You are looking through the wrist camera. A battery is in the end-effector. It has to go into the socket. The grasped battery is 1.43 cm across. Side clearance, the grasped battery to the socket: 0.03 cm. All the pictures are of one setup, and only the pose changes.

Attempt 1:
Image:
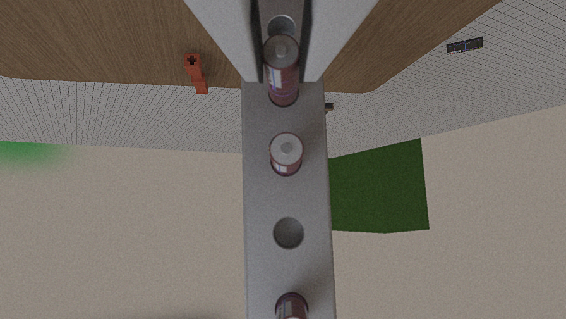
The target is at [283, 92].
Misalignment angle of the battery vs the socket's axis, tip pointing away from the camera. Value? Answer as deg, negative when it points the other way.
2
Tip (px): [283, 92]

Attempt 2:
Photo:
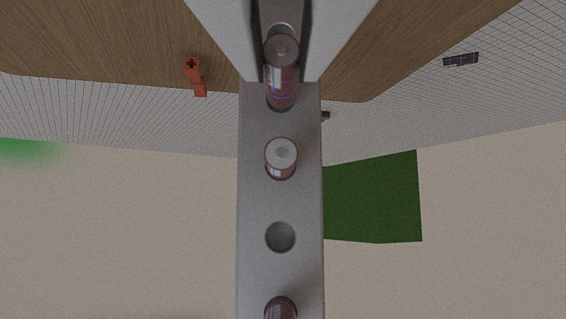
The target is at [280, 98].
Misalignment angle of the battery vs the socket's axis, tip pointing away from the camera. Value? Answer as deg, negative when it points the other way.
0
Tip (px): [281, 95]

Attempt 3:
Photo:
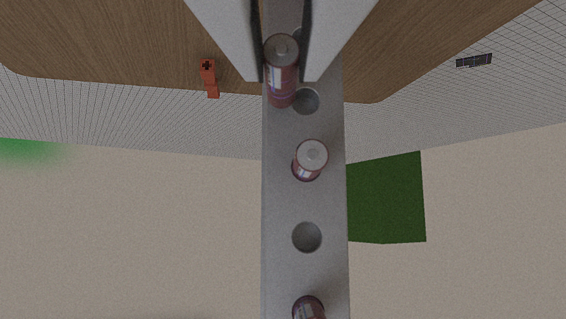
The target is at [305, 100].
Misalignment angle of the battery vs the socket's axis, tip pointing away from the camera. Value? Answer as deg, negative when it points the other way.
0
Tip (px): [281, 95]

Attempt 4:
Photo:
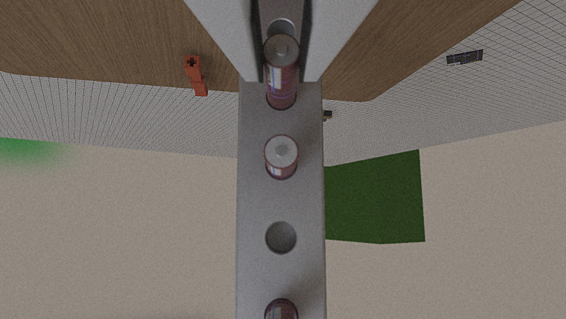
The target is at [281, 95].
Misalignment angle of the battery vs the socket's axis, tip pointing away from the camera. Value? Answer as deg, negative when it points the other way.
0
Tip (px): [281, 95]

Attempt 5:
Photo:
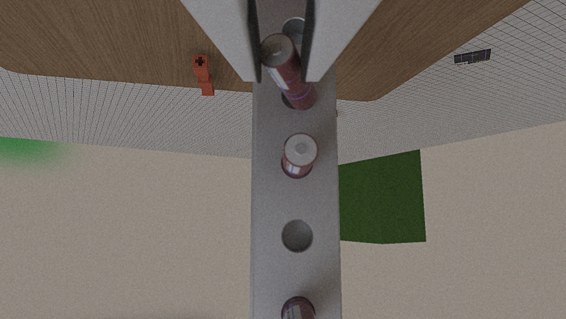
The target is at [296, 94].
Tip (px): [303, 97]

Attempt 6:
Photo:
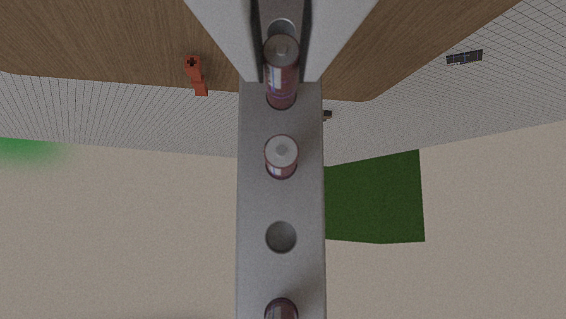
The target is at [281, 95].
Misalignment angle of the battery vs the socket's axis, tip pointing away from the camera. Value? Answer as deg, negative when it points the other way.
0
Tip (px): [281, 95]

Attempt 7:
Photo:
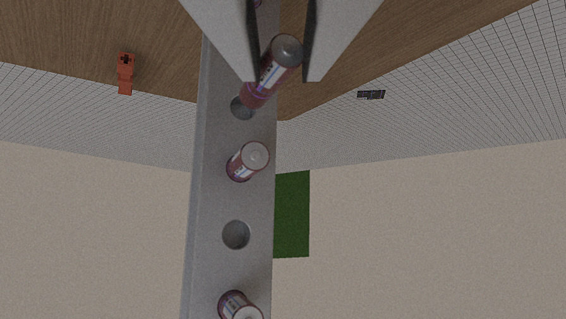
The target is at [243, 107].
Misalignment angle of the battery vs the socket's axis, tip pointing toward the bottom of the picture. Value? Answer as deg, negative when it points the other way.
-1
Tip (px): [252, 96]

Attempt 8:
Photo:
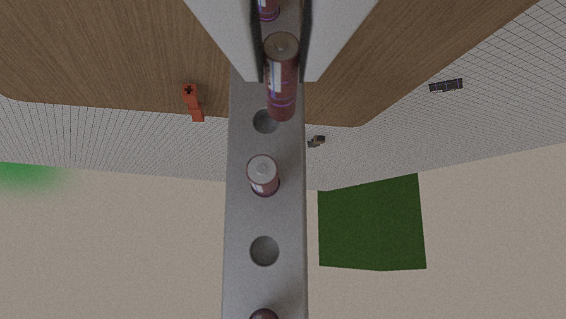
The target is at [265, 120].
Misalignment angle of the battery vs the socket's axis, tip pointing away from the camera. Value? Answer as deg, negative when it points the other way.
-7
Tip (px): [281, 109]
